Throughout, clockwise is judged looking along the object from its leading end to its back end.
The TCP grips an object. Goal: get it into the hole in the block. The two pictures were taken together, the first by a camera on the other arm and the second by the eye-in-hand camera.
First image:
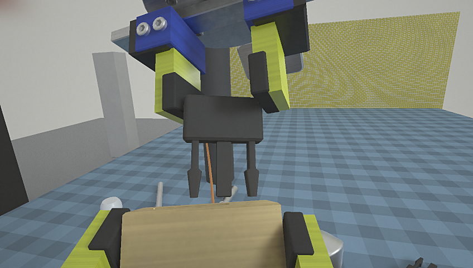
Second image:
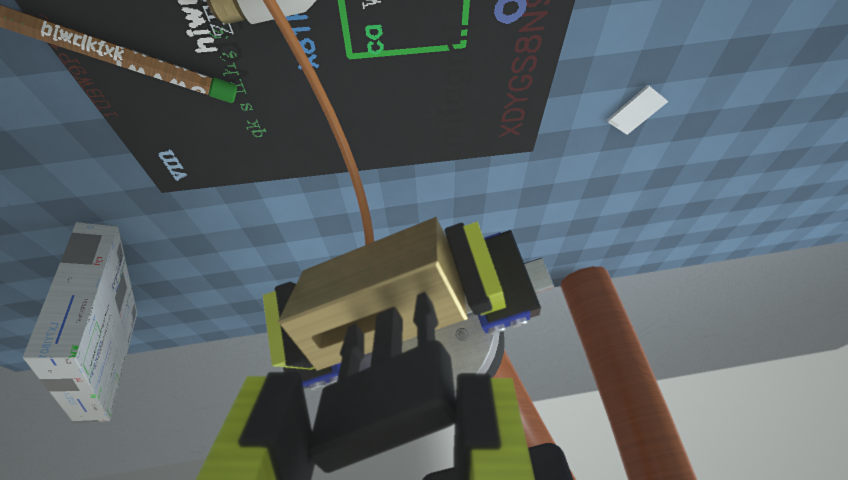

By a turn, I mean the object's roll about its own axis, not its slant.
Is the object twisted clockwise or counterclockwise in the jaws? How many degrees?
28° clockwise
